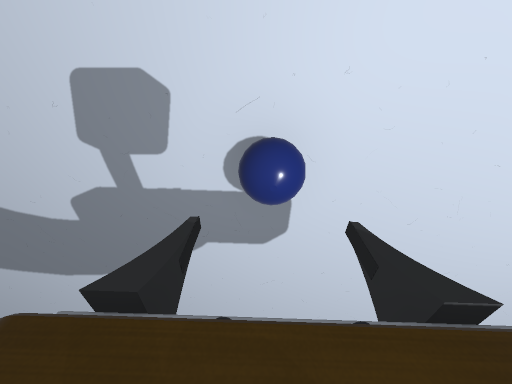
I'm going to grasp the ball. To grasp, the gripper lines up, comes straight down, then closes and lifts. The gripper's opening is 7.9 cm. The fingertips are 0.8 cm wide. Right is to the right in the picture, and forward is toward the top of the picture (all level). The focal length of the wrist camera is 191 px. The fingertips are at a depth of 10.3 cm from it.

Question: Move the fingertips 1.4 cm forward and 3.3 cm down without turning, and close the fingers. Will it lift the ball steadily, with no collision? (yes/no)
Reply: yes
